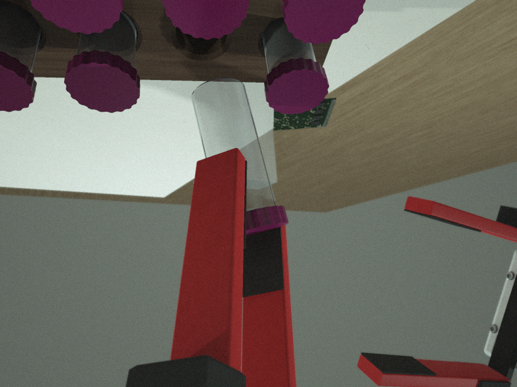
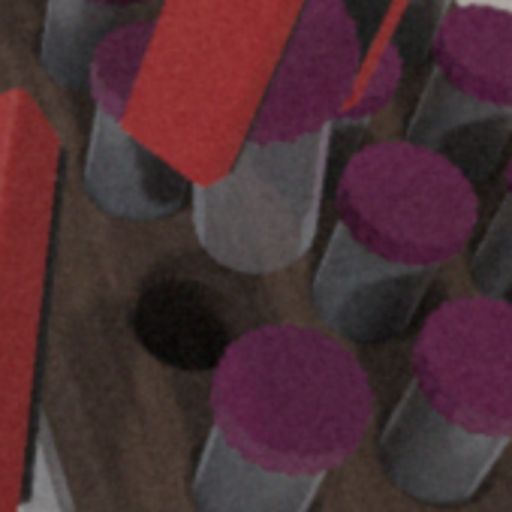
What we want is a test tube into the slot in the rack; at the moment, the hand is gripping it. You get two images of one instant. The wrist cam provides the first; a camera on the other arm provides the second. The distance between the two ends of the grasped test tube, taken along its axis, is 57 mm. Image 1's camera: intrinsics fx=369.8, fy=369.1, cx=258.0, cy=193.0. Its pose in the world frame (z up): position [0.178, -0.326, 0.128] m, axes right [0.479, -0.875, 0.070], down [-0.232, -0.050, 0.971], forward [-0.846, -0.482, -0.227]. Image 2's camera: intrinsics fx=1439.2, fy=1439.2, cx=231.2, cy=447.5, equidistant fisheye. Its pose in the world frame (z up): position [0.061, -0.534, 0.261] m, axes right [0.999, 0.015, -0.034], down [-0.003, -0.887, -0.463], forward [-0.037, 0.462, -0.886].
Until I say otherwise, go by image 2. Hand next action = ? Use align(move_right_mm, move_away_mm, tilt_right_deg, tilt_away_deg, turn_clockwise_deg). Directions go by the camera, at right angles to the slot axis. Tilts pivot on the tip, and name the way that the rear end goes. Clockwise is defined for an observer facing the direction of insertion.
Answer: align(-5.8, 2.1, 7, 17, 0)
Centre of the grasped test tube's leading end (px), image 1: x=217, y=90
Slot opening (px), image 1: x=201, y=37
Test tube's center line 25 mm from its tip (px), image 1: x=232, y=149
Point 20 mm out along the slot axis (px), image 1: x=203, y=70
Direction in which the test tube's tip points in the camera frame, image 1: [-0.24, -0.95, 0.18]
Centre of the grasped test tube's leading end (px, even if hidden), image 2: x=255, y=220
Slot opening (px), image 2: x=190, y=318
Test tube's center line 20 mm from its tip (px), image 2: x=258, y=167
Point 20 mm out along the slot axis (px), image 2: x=210, y=255
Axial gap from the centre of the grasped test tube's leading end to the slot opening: 35.2 mm
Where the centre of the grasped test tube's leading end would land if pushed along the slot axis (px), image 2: x=216, y=335
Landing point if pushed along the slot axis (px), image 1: x=213, y=30
